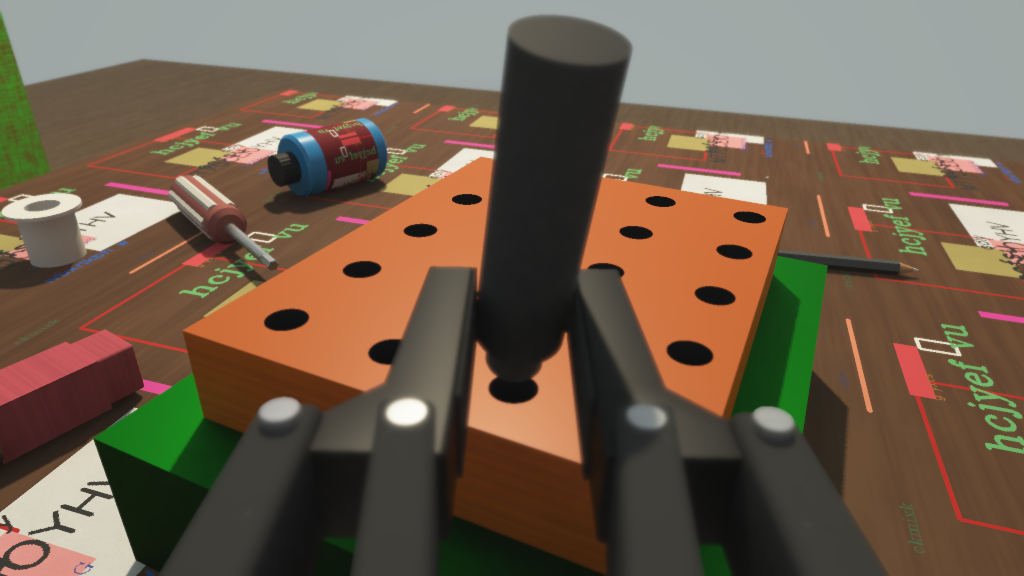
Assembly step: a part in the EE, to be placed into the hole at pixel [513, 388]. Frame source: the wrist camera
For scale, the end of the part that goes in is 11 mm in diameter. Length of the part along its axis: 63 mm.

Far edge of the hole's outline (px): (513, 373)
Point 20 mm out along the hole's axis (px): (515, 312)
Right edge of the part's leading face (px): (540, 363)
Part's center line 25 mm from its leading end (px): (531, 260)
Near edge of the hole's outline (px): (513, 403)
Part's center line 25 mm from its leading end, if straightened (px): (516, 243)
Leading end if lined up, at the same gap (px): (515, 317)
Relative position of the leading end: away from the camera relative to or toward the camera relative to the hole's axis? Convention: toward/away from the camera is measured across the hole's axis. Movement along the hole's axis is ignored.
Toward
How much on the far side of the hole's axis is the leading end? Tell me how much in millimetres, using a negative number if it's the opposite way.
-16.5
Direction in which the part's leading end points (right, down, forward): [-0.12, 0.75, 0.65]
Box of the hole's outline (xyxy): [488, 373, 538, 403]
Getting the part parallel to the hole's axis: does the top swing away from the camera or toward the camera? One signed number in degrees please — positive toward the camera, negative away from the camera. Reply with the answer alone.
-12.3
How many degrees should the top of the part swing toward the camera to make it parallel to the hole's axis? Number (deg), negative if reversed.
-12.3
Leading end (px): (513, 361)
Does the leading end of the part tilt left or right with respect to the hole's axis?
Left
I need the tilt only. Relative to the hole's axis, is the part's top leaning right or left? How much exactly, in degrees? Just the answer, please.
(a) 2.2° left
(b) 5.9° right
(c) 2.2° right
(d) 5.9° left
b
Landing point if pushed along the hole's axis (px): (511, 436)
